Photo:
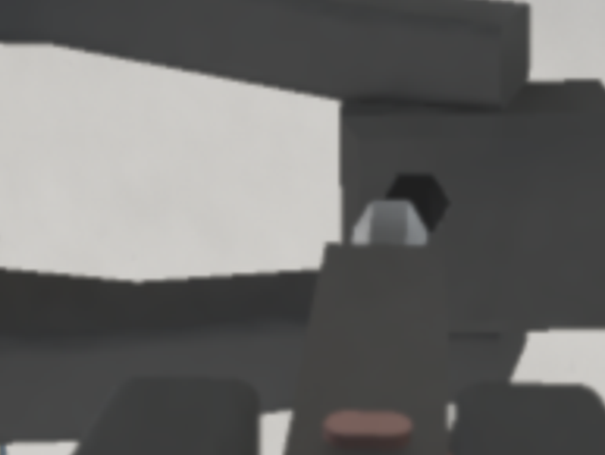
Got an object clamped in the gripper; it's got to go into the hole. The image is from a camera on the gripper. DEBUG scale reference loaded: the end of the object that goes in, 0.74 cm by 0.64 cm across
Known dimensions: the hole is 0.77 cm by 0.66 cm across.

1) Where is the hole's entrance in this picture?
(416, 204)
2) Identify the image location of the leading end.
(390, 228)
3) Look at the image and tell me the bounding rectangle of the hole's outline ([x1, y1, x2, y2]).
[383, 174, 448, 233]
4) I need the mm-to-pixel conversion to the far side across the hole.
8.8
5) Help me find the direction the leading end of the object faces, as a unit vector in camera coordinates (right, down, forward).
[0.05, -0.25, 0.97]
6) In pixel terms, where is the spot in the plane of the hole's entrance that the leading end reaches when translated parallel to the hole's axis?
(389, 209)
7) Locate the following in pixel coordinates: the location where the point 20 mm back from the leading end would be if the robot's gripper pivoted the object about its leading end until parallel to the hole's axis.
(394, 292)
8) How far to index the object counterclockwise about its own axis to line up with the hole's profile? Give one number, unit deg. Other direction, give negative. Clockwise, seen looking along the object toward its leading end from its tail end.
1
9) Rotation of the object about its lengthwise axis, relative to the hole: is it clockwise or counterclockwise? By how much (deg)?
clockwise, 1°
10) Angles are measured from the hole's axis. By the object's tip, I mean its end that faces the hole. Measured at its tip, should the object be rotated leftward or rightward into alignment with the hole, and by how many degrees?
Leftward, 3°
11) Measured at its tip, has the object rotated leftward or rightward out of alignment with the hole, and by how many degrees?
Rightward, 3°
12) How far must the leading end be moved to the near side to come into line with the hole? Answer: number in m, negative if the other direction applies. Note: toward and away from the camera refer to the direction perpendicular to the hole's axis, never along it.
0.0003
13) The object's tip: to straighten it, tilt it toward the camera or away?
Away, by 5°.
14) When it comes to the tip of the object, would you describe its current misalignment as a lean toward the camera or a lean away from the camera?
Toward
